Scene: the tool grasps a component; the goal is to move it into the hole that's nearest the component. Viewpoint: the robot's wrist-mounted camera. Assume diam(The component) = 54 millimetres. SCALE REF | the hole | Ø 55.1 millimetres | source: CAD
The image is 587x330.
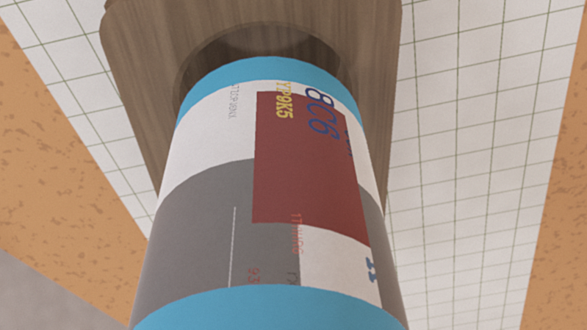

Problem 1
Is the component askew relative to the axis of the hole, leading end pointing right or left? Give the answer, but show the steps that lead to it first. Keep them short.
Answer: Leading end at [269, 130]
50 mm back along its center line: [269, 278]
If it were straight, that would be at [279, 280]
The difference has a component of 10.4 px left
At about 4.57 px/mm, that's 10.4 / 4.57 = 2.3 mm
Its tail end leans asin(2.3 / 50) = 3° that way, so its leading end points right
Final answer: right

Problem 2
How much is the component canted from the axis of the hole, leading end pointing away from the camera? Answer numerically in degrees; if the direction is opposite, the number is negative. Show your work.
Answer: If it were straight, the component would be seen about 41° from end-on
It's seen about 40° from end-on
Its tail end leans 41 - 40 = 1° closer to the camera, so its leading end points farther from the camera
Final answer: 1

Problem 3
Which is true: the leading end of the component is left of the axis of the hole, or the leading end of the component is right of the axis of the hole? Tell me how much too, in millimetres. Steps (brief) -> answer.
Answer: Leading end at [269, 130], hole at [266, 104]
Gap along the axis ≈ 12.8 mm
Pushed straight in, it lands at [267, 104]
Its miss has a component of 1.0 px right
Scale that way ≈ 3.15 px/mm
Offset = 1.0 / 3.15 = 0.3 mm
Final answer: right, 0.3 mm

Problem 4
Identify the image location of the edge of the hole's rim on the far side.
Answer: [270, 165]

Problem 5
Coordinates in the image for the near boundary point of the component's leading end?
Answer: [264, 59]

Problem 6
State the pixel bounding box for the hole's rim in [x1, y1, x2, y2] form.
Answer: [179, 27, 352, 165]

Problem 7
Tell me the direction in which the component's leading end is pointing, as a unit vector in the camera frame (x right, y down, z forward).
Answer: [-0.02, -0.62, 0.78]

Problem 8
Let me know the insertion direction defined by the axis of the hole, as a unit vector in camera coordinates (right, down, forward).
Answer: [-0.07, -0.64, 0.77]

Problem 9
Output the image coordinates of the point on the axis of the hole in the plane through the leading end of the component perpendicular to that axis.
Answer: [268, 130]

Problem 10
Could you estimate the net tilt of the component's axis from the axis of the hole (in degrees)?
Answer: 3°
